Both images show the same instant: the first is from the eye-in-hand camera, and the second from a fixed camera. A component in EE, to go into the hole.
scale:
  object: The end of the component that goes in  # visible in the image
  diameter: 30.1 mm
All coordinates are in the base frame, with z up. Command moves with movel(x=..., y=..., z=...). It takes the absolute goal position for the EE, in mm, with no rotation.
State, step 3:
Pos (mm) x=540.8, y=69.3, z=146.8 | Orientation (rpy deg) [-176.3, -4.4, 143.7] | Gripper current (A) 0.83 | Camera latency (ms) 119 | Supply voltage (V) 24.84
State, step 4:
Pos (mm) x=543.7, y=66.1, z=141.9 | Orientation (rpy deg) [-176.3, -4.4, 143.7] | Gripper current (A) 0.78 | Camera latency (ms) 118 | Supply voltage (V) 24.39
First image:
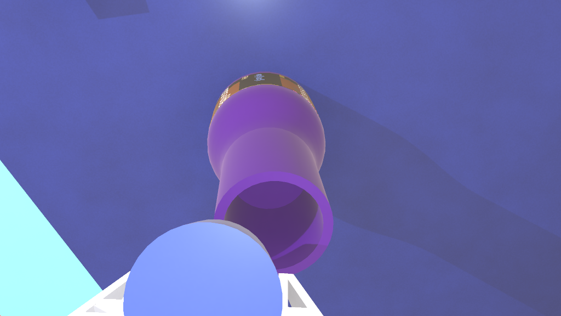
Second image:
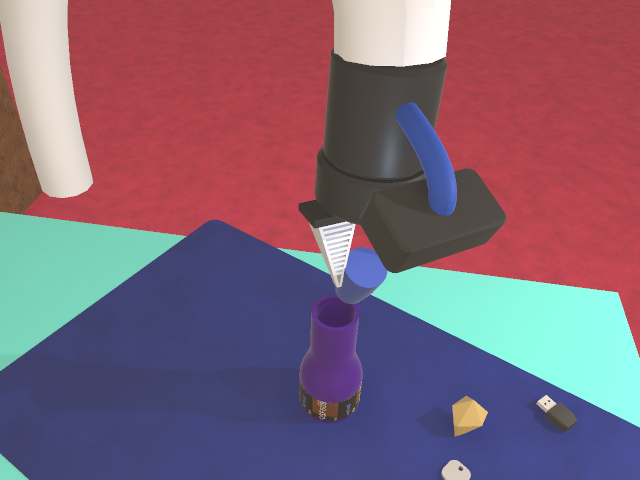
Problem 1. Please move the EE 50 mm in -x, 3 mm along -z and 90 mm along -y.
movel(x=493.7, y=-23.9, z=138.9)
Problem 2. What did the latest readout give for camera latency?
118 ms
